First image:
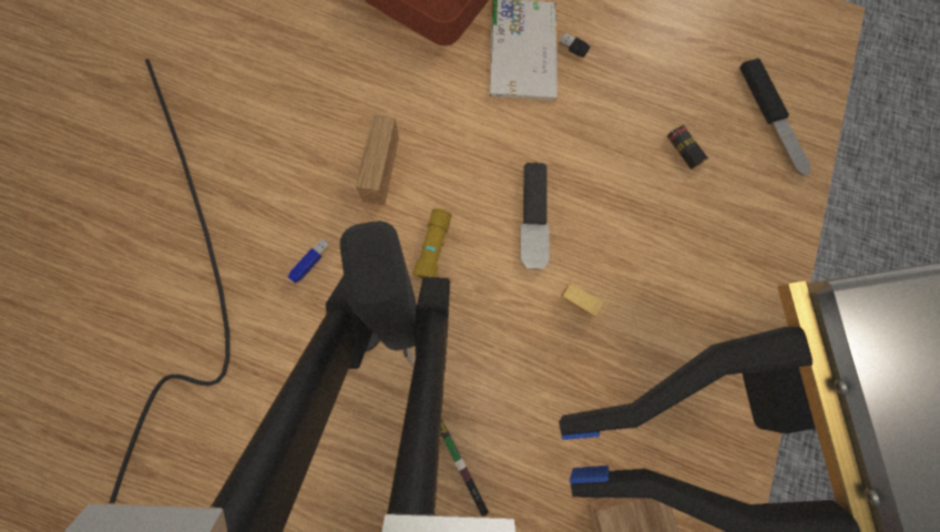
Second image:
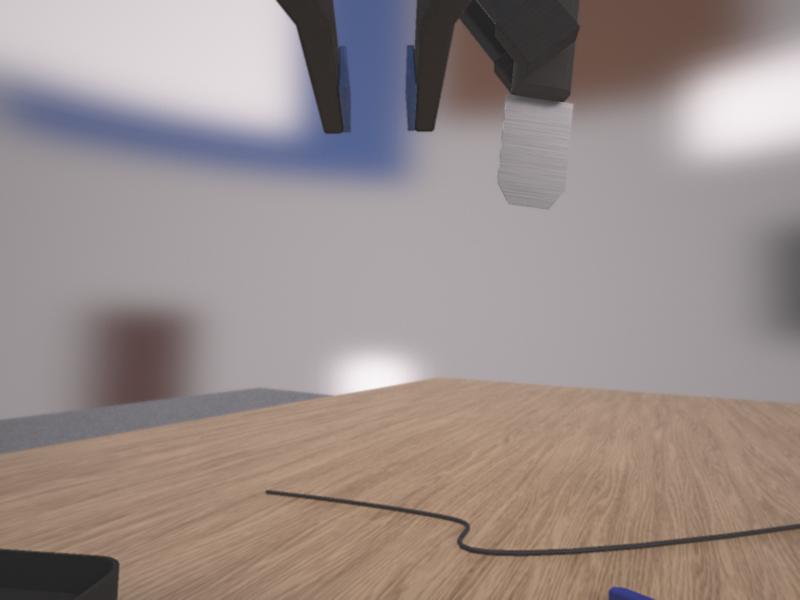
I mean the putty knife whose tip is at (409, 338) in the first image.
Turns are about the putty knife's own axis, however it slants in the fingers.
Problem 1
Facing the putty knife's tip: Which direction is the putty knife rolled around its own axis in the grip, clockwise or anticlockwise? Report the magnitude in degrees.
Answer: clockwise, 15 degrees

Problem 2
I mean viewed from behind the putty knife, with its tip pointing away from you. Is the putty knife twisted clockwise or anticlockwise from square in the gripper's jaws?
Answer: anticlockwise

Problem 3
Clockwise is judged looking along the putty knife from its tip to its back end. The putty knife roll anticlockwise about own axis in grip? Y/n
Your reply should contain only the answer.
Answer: no

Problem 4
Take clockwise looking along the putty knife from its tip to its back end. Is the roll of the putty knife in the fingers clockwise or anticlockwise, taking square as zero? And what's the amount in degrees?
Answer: clockwise, 15 degrees
